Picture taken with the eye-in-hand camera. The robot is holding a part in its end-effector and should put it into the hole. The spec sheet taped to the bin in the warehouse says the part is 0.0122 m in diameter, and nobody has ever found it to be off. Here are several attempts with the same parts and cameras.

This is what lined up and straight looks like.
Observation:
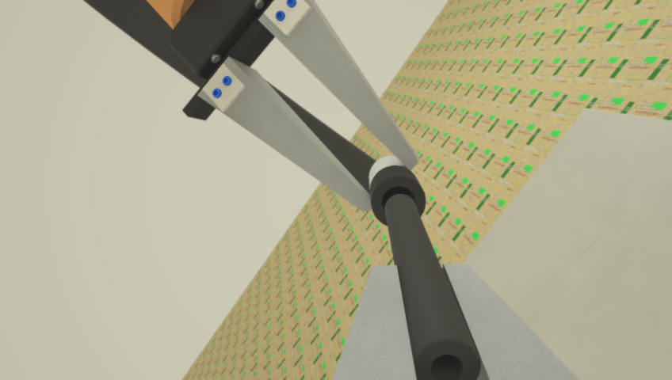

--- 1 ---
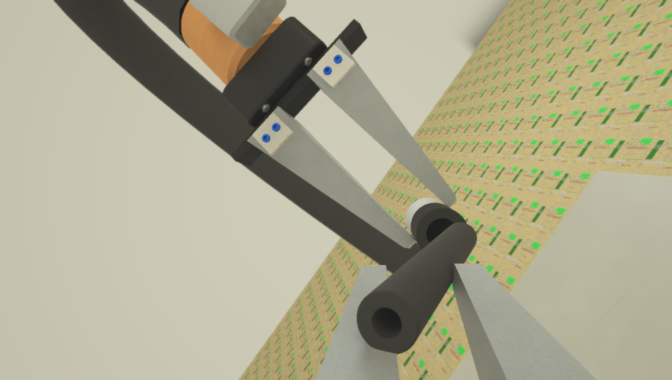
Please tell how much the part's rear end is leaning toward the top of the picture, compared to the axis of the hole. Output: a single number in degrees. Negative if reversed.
0.4
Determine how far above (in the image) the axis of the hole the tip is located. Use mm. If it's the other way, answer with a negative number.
2
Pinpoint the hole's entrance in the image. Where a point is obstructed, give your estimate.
(442, 233)
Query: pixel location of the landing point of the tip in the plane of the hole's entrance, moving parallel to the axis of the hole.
(451, 229)

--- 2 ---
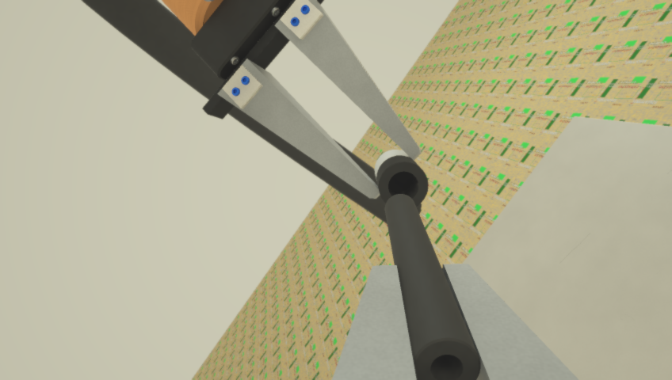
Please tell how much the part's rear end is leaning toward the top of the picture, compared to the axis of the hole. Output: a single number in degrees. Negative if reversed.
-2.7
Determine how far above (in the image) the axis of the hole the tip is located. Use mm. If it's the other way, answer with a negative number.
-3
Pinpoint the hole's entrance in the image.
(403, 186)
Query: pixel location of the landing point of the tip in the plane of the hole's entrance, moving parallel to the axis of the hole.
(394, 193)

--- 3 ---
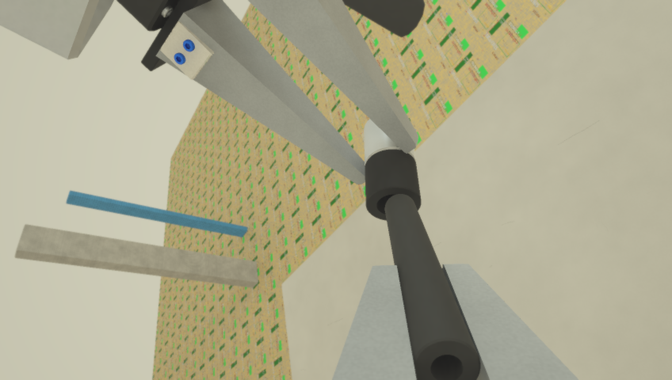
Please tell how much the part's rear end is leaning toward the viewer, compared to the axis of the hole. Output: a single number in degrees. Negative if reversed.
34.4
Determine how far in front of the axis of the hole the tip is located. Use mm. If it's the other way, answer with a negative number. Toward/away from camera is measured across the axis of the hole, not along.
4
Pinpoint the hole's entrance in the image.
(393, 205)
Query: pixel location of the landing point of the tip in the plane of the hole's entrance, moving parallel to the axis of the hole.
(399, 198)

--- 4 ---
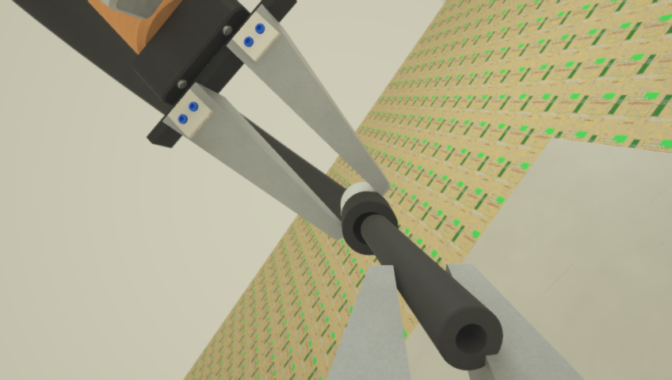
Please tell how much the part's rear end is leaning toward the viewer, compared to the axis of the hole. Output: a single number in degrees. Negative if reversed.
2.2
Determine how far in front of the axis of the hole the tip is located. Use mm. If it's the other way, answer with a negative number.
-1
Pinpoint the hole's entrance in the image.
(370, 228)
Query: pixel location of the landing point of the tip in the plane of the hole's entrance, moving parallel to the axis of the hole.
(375, 228)

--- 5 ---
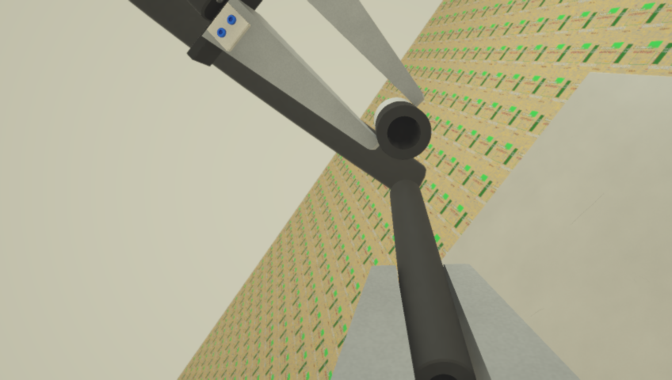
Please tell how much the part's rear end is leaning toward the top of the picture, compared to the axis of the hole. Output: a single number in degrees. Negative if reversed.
-4.9
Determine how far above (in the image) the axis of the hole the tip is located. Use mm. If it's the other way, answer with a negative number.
-22
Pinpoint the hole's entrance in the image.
(404, 133)
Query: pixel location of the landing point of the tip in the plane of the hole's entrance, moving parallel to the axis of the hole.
(401, 183)

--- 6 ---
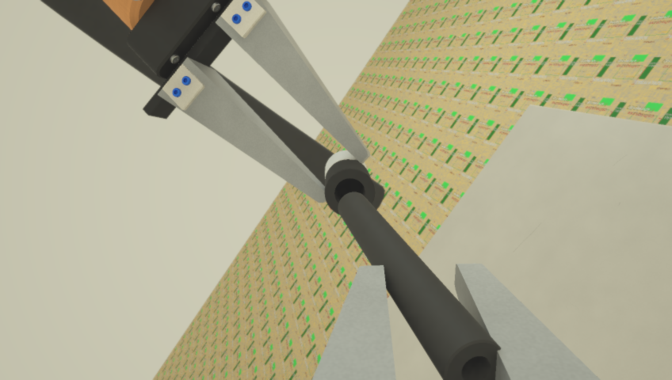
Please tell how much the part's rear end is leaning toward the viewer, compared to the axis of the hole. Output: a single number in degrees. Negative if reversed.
-2.8
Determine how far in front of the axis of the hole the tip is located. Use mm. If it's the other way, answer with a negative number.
2
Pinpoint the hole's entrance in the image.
(349, 193)
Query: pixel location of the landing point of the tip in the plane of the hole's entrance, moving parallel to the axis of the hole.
(349, 190)

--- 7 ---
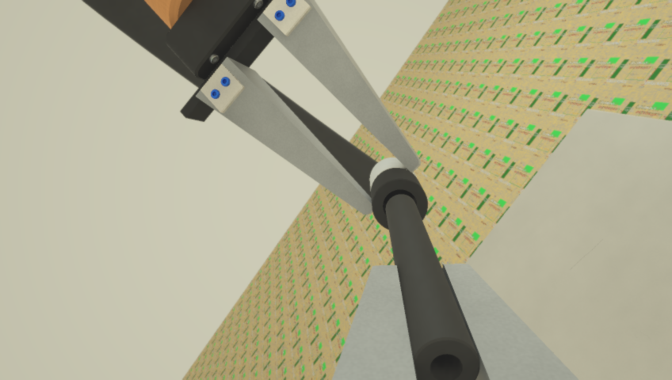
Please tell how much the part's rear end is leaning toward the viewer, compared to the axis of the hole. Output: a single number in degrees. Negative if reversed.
0.2
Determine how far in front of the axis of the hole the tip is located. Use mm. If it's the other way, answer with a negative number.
0
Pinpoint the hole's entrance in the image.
(400, 205)
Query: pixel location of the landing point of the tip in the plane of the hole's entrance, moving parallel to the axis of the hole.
(400, 205)
